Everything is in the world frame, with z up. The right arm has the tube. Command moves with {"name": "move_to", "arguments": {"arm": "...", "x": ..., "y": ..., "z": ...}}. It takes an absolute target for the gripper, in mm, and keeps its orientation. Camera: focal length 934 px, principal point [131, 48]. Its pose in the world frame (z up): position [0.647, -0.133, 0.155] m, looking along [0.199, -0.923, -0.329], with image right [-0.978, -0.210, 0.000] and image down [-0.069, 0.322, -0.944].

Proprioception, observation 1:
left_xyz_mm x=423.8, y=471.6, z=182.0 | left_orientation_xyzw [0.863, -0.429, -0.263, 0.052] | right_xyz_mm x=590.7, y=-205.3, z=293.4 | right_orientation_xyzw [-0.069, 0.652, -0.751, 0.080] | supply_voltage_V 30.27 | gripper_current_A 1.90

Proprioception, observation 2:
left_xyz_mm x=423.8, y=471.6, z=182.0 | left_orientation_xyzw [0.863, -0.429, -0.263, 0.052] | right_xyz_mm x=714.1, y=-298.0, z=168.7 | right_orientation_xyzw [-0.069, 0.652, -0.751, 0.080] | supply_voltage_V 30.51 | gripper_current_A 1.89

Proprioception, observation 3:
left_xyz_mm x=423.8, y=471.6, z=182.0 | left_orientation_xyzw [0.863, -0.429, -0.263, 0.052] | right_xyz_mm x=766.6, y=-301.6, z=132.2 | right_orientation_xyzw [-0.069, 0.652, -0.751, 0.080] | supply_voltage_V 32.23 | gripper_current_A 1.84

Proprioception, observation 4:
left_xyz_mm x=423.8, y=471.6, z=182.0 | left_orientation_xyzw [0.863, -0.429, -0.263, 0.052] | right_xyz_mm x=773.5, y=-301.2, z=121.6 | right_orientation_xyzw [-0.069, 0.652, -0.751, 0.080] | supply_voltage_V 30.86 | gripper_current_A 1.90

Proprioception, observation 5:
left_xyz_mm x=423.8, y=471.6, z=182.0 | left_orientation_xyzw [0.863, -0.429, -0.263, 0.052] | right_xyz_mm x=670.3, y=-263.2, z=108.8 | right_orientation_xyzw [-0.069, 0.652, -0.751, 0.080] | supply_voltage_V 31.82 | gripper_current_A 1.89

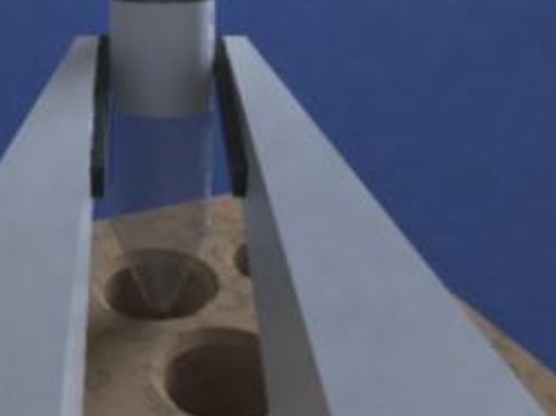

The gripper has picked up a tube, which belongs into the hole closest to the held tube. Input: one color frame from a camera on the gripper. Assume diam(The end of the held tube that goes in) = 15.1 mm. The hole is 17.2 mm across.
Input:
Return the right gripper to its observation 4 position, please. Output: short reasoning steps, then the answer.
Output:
Now at x=670.3, y=-263.2, z=108.8
Move by x=103.2, y=-38.0, z=12.8
x: 670.3 + 103.2 = 773.5
y: -263.2 - 38.0 = -301.2
z: 108.8 + 12.8 = 121.6
Final answer: {"name": "move_to", "arguments": {"arm": "right", "x": 773.5, "y": -301.2, "z": 121.6}}
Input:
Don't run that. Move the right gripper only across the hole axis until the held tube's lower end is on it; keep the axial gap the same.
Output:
{"name": "move_to", "arguments": {"arm": "right", "x": 672.3, "y": -270.6, "z": 108.8}}
